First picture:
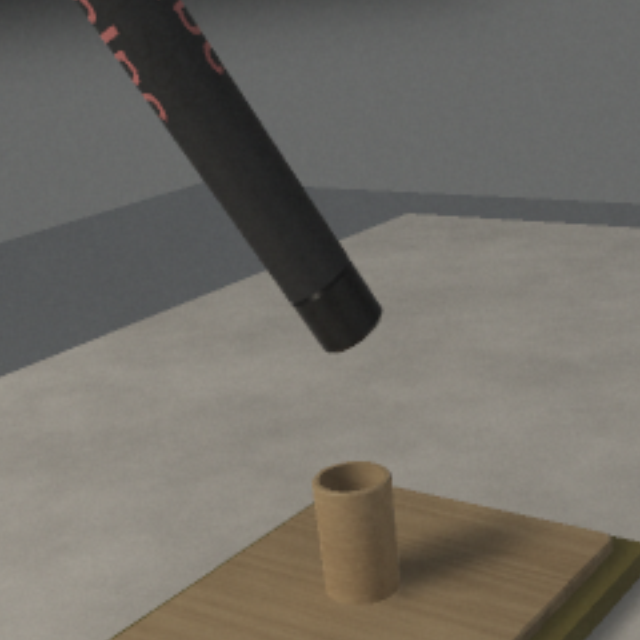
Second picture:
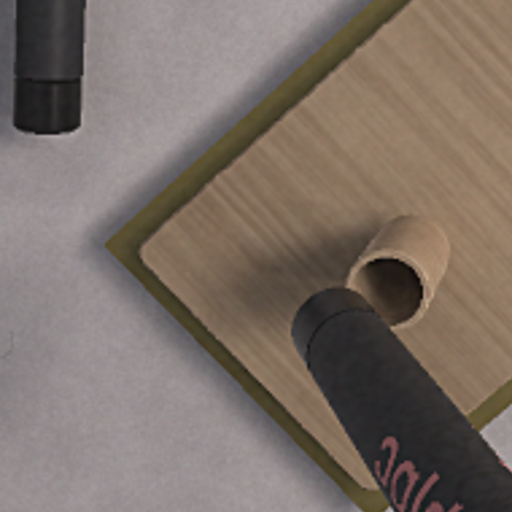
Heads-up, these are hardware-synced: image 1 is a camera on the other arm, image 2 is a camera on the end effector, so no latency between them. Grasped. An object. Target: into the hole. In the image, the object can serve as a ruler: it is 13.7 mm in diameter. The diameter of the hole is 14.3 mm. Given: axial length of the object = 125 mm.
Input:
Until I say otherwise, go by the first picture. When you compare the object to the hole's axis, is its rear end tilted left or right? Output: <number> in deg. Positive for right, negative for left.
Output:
-28.5
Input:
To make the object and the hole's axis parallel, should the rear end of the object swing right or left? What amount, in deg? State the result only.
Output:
Right, 28.5 degrees
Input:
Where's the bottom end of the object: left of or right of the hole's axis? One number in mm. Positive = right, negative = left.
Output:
3.8
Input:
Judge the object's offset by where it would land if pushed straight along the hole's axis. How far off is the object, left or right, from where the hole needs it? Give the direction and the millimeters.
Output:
3.8 mm right
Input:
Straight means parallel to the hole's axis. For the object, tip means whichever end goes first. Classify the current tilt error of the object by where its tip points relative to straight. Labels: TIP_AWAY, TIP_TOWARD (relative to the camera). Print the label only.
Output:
TIP_AWAY
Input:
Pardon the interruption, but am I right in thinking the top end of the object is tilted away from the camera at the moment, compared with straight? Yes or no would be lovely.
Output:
No
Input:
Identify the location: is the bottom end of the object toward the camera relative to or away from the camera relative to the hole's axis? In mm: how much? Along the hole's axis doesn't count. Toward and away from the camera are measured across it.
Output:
Toward, 4.6 mm
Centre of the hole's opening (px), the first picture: (351, 477)
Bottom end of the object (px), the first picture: (355, 333)
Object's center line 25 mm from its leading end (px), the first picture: (278, 219)
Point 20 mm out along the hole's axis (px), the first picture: (341, 386)
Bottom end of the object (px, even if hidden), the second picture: (331, 324)
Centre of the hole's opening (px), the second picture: (387, 291)
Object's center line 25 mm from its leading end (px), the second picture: (374, 383)
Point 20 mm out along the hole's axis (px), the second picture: (364, 328)
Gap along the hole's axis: 31.8 mm
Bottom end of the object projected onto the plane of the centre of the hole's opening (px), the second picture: (372, 266)
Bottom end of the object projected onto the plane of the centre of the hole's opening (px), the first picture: (370, 484)
